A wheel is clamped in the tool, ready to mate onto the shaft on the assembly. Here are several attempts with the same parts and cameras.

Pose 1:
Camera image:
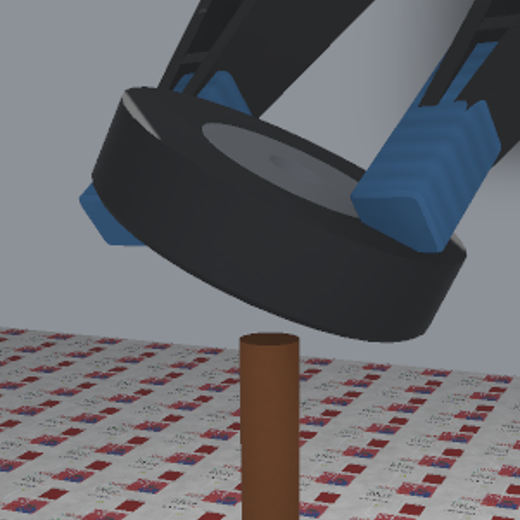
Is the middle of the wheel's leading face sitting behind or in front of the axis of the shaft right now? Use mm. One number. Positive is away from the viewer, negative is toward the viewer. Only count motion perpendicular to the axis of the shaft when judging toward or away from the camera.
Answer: 3
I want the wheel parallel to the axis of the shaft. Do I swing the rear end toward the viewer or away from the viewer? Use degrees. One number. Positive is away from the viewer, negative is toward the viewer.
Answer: 9
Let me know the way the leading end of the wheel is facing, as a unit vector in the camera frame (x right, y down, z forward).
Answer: [-0.42, 0.84, 0.35]

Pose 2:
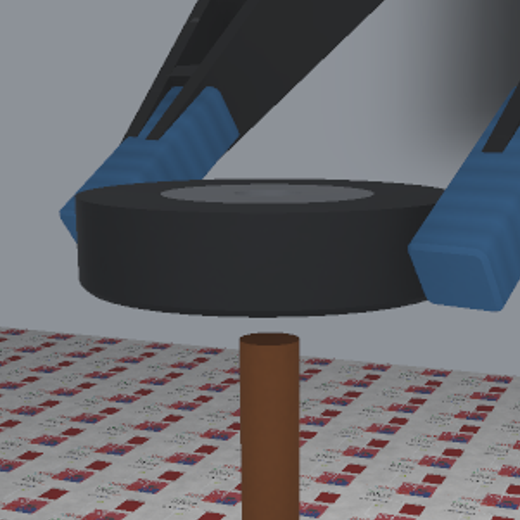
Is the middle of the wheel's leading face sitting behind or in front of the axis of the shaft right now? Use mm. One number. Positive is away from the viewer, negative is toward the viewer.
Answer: 0
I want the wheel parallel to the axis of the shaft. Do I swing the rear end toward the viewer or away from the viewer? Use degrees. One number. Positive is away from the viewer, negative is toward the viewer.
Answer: 0
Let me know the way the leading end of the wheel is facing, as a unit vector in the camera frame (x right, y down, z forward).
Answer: [0.00, 0.97, 0.25]

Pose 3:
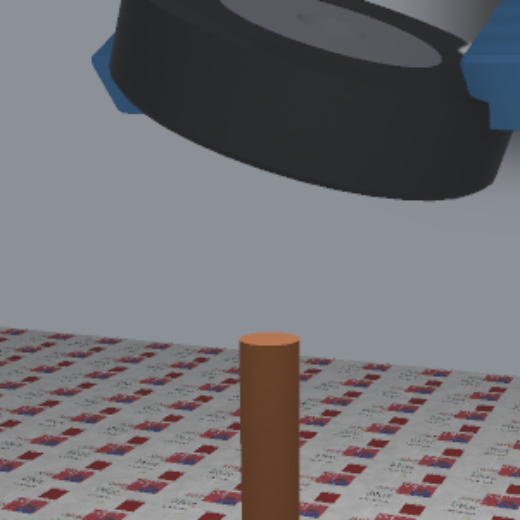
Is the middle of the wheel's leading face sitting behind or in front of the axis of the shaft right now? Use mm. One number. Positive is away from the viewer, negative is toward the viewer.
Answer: -4
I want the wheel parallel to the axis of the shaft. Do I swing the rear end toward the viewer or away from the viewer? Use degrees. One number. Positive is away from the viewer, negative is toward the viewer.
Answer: 15
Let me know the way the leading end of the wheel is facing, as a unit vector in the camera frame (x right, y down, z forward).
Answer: [-0.26, 0.84, 0.47]

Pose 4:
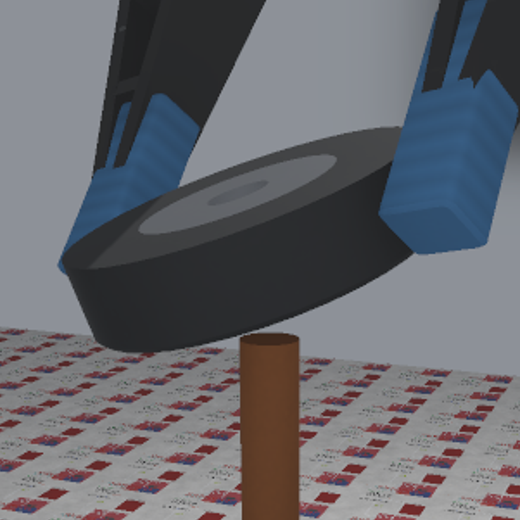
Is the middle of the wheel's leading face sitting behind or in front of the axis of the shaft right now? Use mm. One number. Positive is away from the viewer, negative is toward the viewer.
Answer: 3
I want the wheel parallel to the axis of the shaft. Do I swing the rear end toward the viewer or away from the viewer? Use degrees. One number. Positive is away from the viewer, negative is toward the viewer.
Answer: 5
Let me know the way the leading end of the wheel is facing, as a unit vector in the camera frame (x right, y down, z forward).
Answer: [0.32, 0.89, 0.33]

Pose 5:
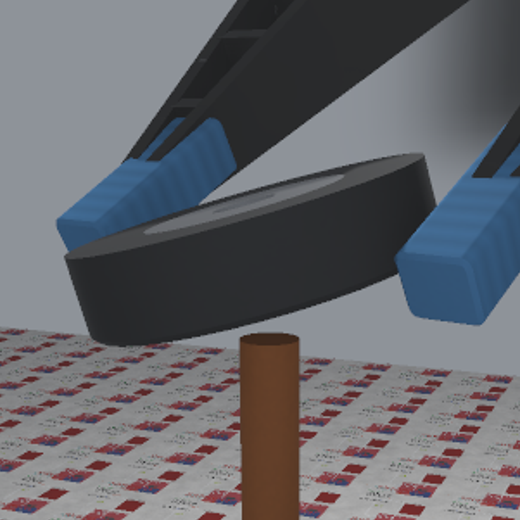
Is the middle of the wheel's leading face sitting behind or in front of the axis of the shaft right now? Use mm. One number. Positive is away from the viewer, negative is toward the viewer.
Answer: 2
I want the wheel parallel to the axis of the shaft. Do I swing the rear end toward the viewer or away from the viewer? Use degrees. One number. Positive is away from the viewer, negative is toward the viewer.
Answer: -1
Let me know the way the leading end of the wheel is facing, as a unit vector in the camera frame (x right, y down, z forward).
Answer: [0.27, 0.94, 0.23]
